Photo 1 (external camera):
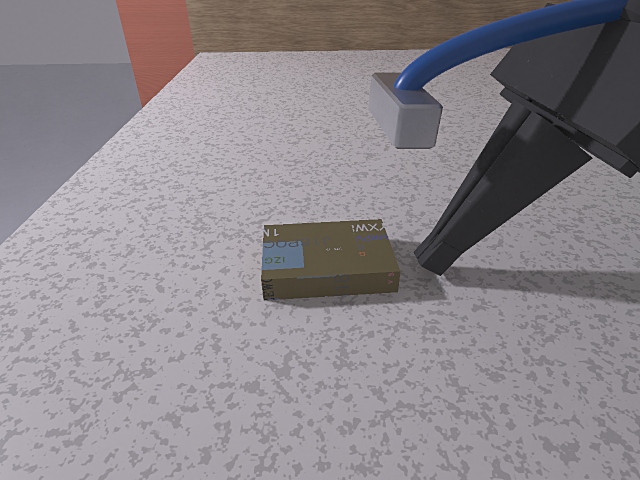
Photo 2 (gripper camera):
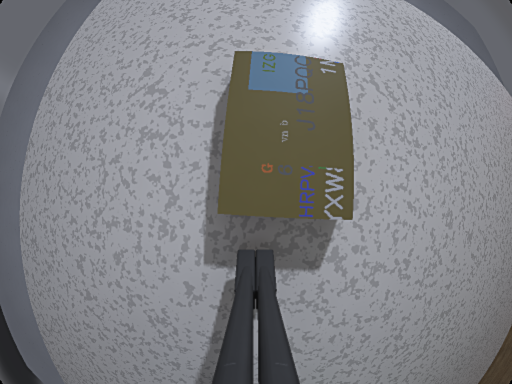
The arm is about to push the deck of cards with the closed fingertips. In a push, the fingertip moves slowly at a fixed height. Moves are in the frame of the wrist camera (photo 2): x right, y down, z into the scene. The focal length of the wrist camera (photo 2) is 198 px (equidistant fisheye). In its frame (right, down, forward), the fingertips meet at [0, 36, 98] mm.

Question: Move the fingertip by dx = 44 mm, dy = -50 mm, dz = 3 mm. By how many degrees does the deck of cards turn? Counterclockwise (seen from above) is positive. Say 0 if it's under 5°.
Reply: 28

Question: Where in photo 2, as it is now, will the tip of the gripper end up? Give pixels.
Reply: [336, 166]
